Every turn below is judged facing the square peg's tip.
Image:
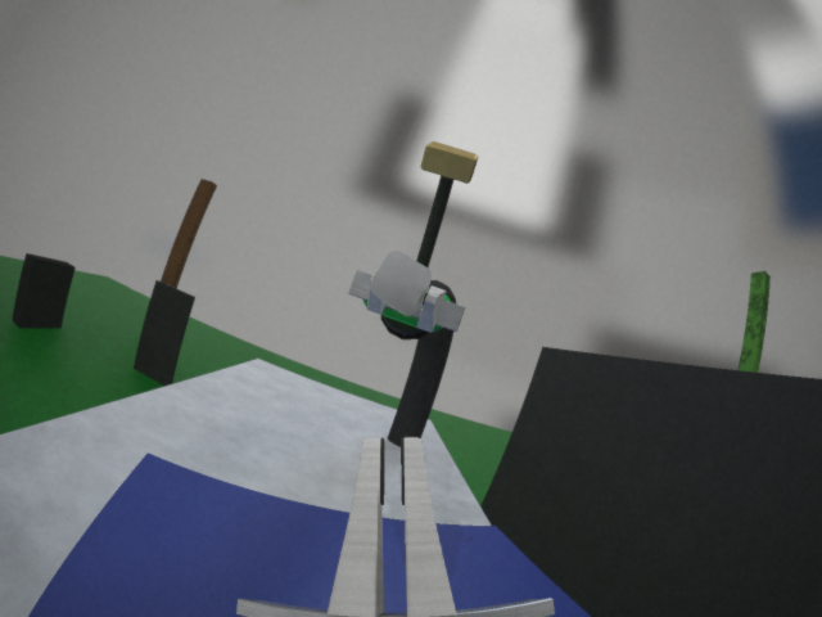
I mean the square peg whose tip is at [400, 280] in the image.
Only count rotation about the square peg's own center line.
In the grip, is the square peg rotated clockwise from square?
yes
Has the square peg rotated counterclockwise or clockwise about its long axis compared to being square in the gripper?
clockwise
